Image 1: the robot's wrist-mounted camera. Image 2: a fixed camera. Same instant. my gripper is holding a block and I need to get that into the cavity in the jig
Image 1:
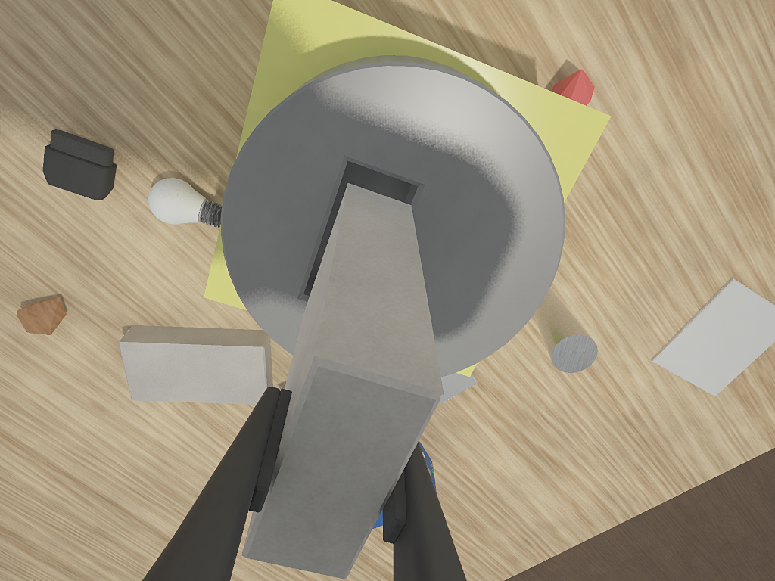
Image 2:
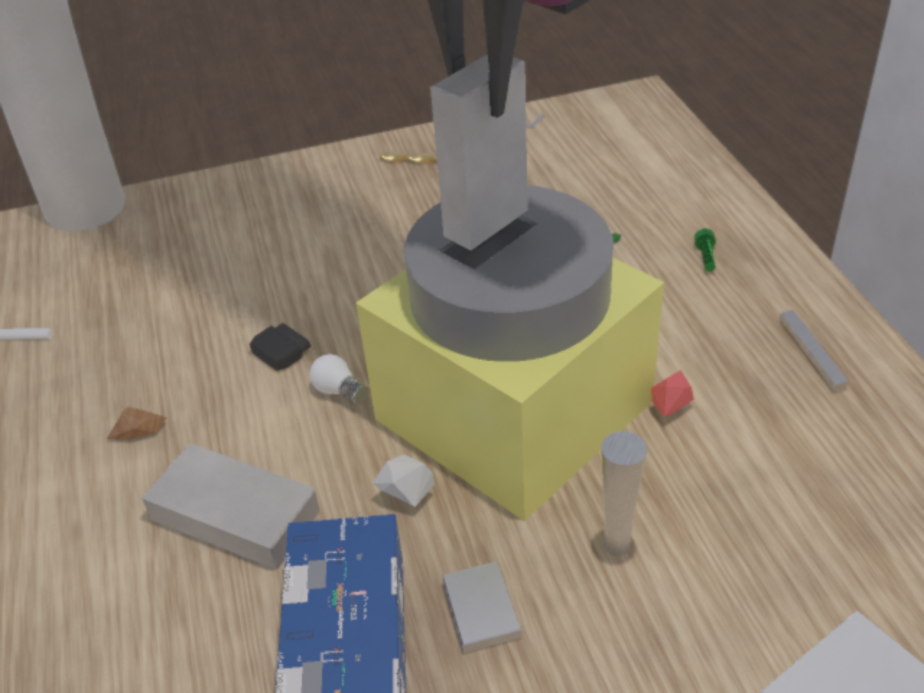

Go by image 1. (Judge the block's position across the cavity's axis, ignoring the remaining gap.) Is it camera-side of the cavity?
No.

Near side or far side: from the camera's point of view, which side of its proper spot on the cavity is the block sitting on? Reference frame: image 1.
Far side
